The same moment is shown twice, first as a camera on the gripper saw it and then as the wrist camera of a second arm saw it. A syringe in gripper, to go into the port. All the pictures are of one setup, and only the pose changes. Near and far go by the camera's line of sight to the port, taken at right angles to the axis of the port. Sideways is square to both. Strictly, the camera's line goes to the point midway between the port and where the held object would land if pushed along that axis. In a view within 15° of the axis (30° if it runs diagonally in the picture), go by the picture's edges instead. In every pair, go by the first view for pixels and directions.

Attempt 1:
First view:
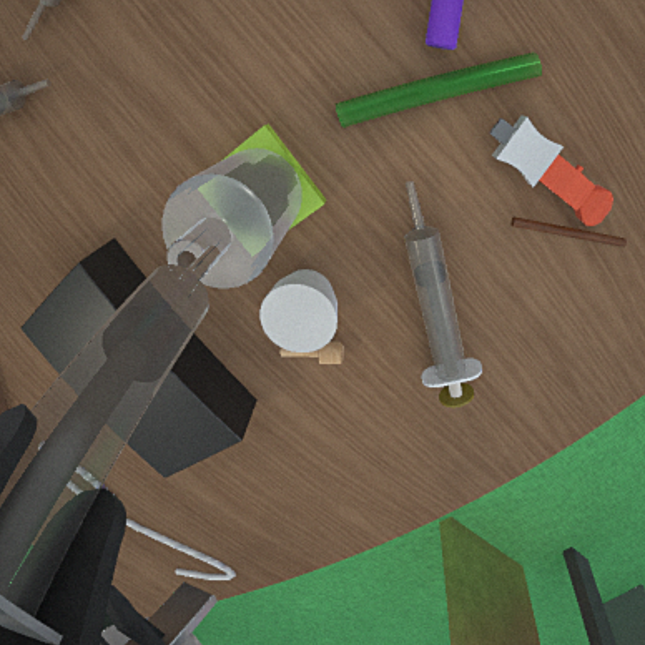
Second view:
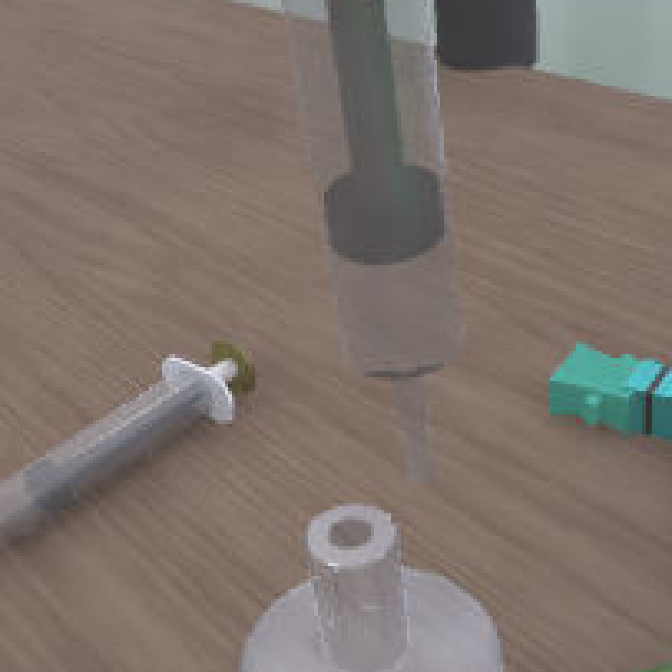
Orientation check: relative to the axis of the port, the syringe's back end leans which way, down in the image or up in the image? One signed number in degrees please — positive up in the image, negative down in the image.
-2
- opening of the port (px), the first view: x=186, y=261
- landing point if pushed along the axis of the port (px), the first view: x=219, y=245
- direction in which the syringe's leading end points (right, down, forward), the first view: [0.03, -0.40, 0.92]

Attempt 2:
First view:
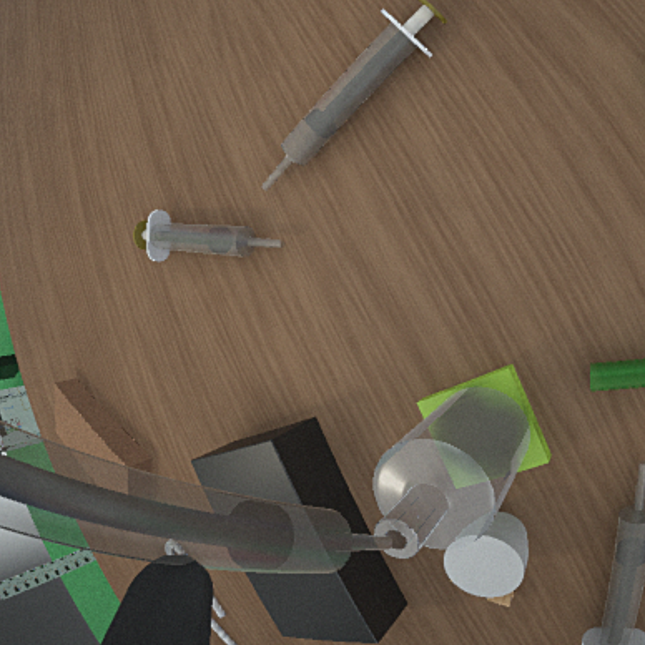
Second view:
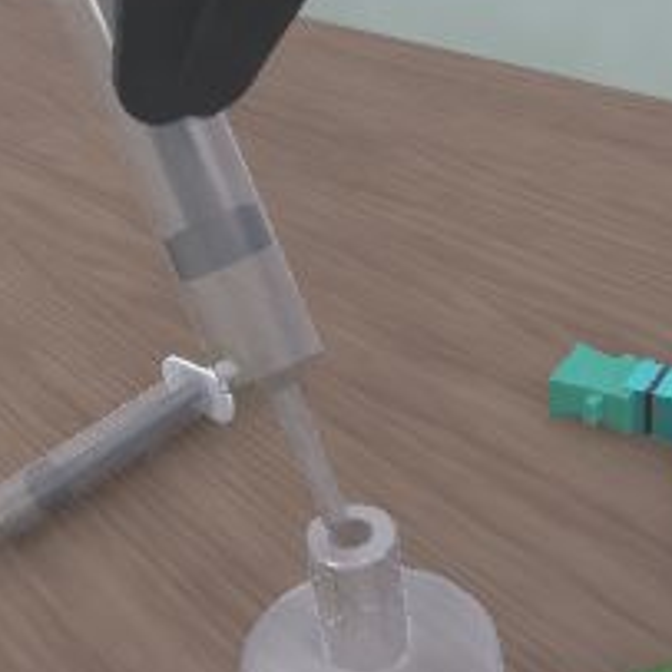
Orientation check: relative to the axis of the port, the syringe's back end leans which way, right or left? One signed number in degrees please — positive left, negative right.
26
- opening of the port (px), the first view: x=395, y=539
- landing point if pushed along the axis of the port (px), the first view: x=390, y=538
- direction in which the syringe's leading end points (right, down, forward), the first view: [0.58, 0.49, 0.65]

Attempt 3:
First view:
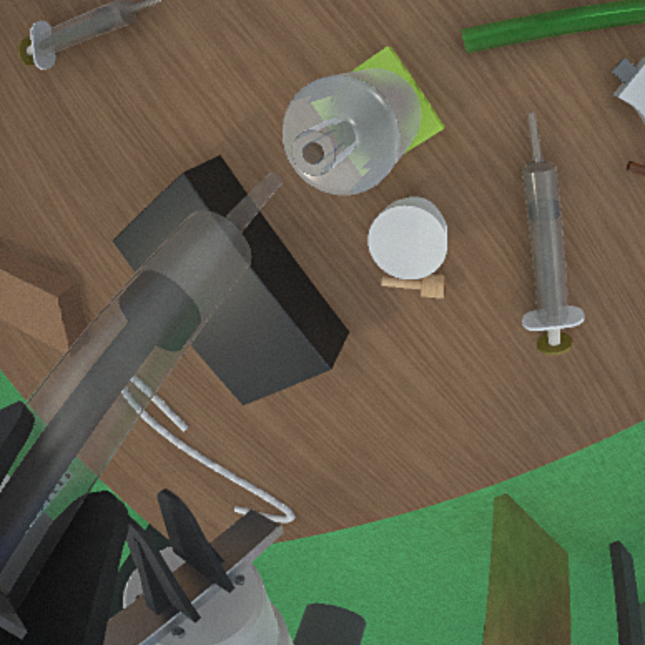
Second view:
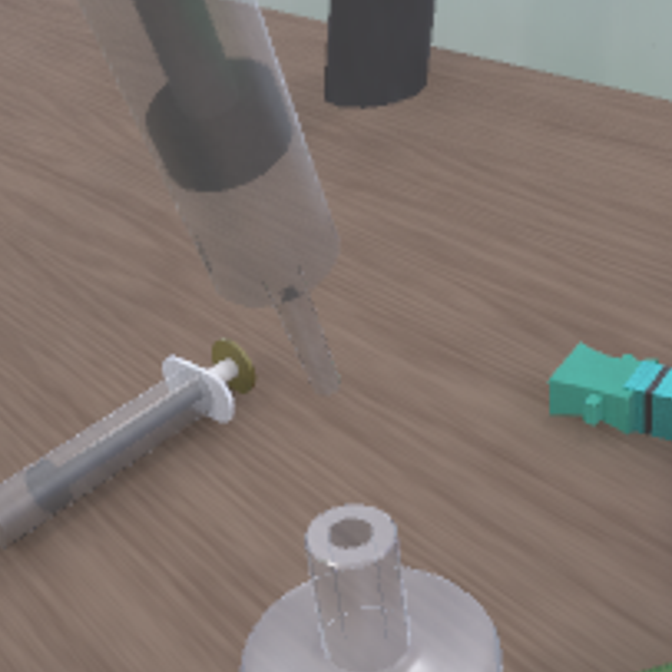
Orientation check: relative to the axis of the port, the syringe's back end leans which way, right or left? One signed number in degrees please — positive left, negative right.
7
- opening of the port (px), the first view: x=312, y=153
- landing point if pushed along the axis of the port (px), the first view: x=312, y=154
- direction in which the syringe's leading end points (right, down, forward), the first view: [0.32, -0.61, 0.72]

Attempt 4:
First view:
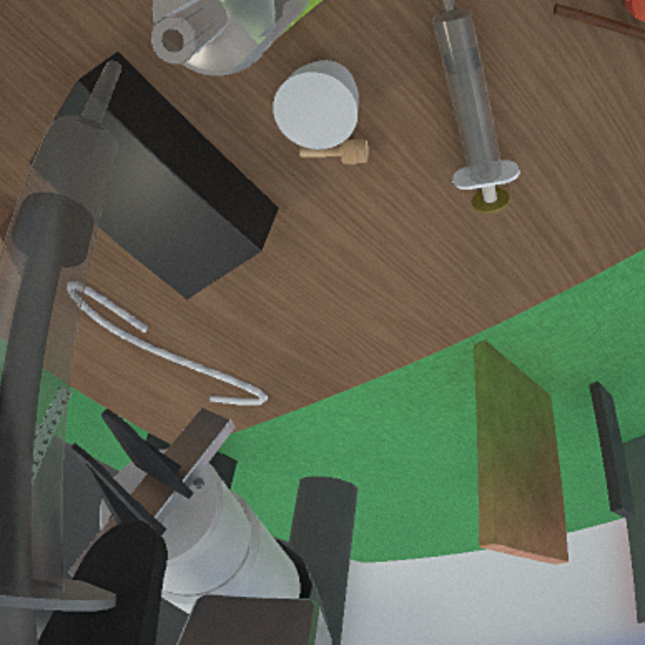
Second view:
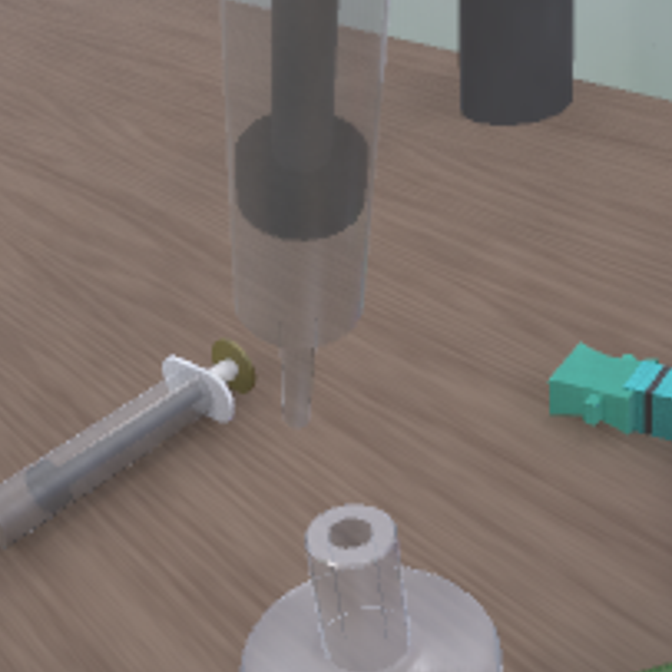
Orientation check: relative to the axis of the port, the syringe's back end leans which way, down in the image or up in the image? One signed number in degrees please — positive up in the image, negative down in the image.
-20
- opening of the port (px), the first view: x=172, y=40
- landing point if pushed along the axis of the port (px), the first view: x=155, y=38
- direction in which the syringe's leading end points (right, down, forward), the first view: [-0.10, -0.85, 0.52]

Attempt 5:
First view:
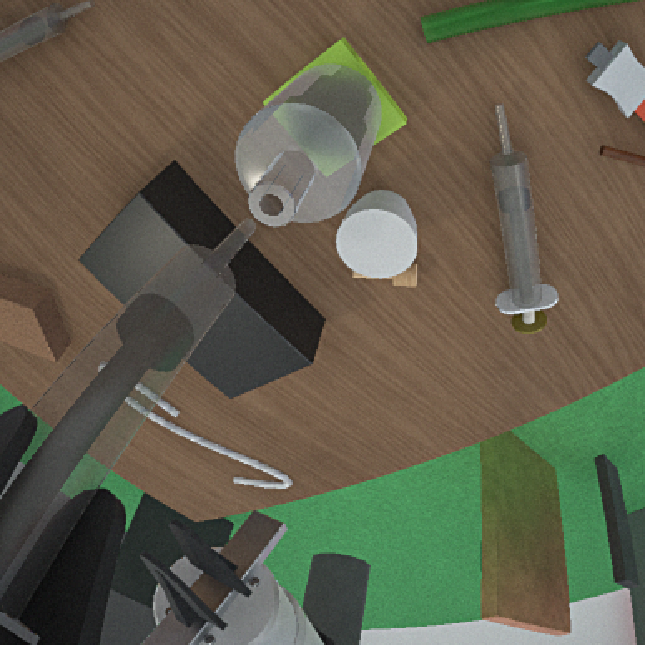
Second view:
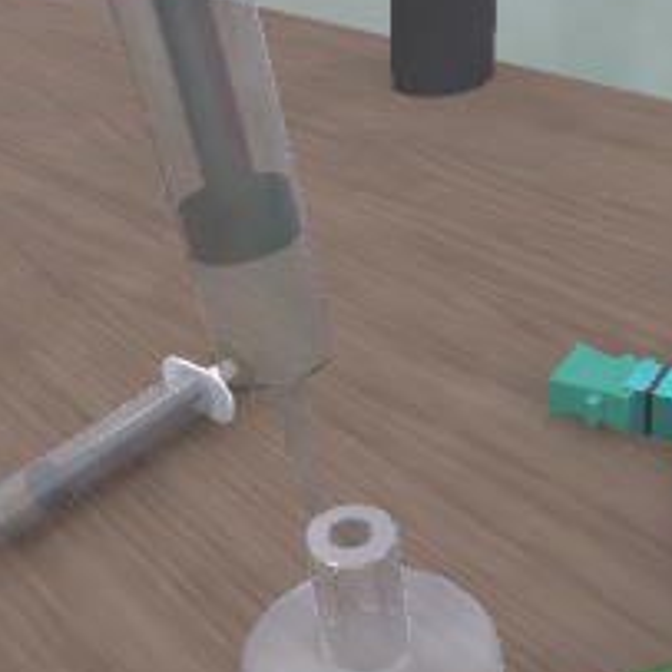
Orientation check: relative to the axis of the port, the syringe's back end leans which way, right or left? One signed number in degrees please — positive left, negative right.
6
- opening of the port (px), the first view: x=271, y=205
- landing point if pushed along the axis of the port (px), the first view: x=258, y=211
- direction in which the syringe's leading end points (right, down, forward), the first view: [0.19, -0.49, 0.85]
